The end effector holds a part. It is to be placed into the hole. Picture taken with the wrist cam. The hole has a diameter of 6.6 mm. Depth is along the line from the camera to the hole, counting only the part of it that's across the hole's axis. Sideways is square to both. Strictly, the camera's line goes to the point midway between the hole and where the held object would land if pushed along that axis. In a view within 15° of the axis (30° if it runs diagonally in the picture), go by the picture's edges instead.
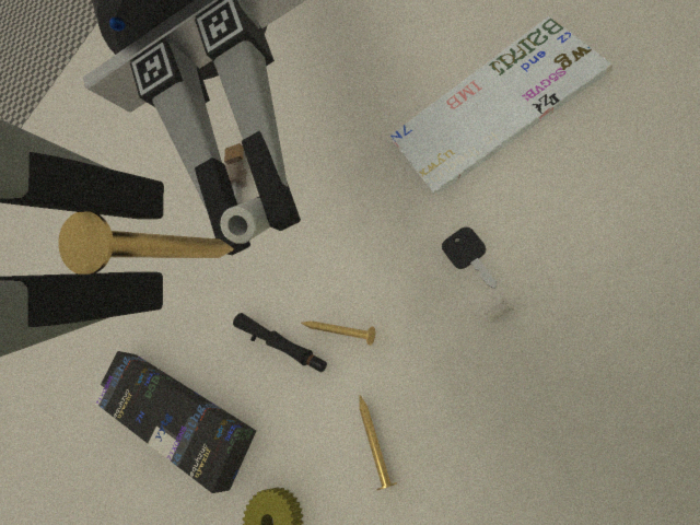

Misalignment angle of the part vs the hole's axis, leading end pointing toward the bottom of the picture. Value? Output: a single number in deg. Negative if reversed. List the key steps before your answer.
Leading end at (232, 249)
50 mm back along its center line: (111, 244)
If it were straight, that would be at (141, 305)
The difference has a component of 68.8 px toward the top of the picture
At about 4.69 px/mm, that's 68.8 / 4.69 = 14.7 mm
Its back end leans asin(14.7 / 50) = 17° that way, so its leading end points toward the bottom of the picture
Answer: 17

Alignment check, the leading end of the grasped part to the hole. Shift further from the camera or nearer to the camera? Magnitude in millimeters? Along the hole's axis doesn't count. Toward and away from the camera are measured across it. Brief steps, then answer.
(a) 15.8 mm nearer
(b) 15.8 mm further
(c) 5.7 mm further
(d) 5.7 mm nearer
Leading end at (232, 249), hole at (237, 225)
Gap along the axis ≈ 0.3 mm
Pushed straight in, it lands at (232, 248)
Its miss has a component of 16.4 px further from the camera
Scale that way ≈ 2.86 px/mm
Offset = 16.4 / 2.86 = 5.7 mm
Answer: d

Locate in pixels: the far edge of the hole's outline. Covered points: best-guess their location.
(229, 230)

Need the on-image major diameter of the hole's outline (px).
21 px

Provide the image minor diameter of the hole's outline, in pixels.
19 px

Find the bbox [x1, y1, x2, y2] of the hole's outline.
[227, 215, 247, 235]

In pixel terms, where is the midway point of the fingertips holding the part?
(149, 245)

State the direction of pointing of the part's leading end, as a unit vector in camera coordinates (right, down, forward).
[0.28, -0.01, 0.96]

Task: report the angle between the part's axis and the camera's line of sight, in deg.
31°

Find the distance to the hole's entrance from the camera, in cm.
15.1 cm

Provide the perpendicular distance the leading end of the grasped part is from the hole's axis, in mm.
8.0 mm
